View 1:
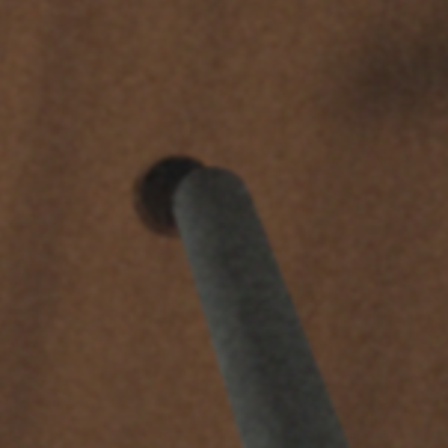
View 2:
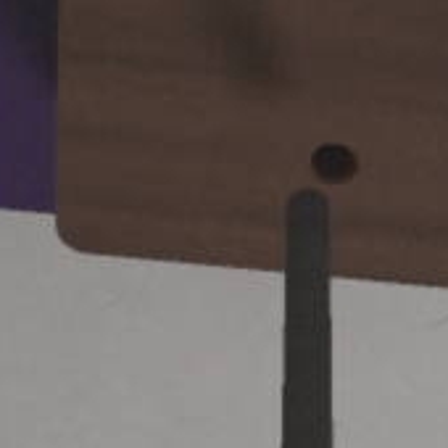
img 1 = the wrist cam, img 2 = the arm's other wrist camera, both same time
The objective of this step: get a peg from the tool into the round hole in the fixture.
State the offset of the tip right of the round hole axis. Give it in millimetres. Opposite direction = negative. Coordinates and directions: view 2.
-2

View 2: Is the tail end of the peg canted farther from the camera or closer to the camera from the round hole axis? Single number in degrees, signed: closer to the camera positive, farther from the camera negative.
+3

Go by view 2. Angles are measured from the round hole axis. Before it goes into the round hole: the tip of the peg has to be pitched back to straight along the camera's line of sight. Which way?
Toward the lens

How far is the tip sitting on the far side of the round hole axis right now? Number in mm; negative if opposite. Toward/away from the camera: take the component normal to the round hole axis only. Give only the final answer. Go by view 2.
-1

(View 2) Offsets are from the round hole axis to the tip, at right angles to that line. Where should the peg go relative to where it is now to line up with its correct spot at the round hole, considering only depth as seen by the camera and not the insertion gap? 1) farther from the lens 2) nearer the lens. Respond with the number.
1
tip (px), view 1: (212, 203)
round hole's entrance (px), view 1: (178, 194)
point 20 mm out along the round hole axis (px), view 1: (199, 320)
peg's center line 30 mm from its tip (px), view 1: (290, 433)
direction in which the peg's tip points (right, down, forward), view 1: [-0.05, -0.24, 0.97]
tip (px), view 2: (308, 206)
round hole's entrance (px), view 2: (332, 163)
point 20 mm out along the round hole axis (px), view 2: (332, 292)
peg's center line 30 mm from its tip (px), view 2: (307, 413)
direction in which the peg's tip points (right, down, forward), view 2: [-0.04, -0.65, 0.76]
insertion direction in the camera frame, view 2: [-0.03, -0.68, 0.73]
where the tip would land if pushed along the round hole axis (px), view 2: (308, 153)
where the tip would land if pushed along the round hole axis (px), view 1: (202, 155)

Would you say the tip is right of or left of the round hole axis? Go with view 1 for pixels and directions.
right
